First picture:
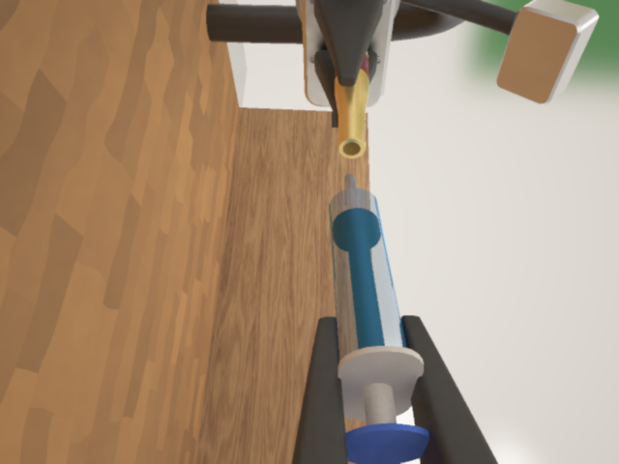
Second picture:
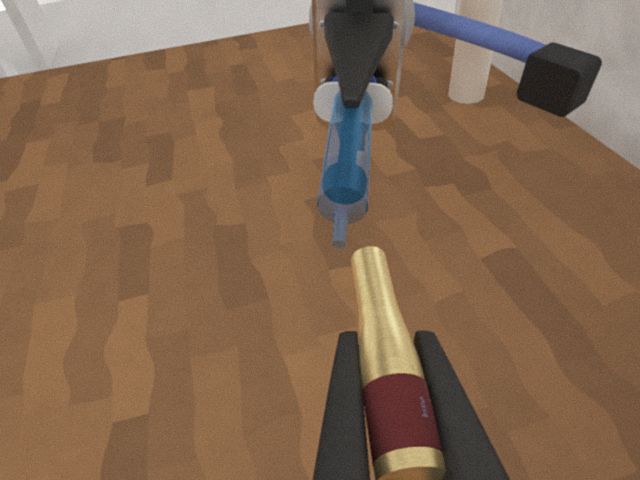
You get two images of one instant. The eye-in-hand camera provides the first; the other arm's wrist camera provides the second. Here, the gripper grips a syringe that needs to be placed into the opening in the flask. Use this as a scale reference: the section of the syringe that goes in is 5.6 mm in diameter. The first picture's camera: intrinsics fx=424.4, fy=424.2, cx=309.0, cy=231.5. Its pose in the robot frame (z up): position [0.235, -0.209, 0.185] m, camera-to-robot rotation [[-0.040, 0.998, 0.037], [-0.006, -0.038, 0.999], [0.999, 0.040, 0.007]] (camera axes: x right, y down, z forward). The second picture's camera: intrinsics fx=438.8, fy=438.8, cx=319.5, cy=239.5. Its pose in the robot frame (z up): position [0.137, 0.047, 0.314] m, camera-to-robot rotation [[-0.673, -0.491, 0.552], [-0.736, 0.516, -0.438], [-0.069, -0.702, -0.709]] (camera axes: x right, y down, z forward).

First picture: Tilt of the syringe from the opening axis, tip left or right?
left

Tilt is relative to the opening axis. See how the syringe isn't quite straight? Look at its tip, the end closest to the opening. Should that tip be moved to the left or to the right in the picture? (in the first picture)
Right

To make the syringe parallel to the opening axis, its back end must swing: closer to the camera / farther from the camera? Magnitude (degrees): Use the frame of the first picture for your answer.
farther, 9°

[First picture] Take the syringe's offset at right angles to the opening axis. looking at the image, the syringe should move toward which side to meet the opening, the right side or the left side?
the right side

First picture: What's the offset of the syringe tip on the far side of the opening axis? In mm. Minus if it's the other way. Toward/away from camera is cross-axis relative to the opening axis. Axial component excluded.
9
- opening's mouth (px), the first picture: x=351, y=149
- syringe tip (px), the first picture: x=349, y=177
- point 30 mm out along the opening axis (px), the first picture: x=351, y=202
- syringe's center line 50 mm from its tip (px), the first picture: x=360, y=264
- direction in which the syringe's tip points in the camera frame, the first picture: [-0.01, -0.69, 0.72]
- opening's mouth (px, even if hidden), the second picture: x=368, y=258
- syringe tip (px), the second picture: x=338, y=244
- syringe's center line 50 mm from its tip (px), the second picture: x=347, y=158
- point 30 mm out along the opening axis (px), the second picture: x=357, y=203
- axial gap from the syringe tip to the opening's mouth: 8 mm
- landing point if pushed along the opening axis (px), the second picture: x=340, y=260
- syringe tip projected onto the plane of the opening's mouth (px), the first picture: x=349, y=164
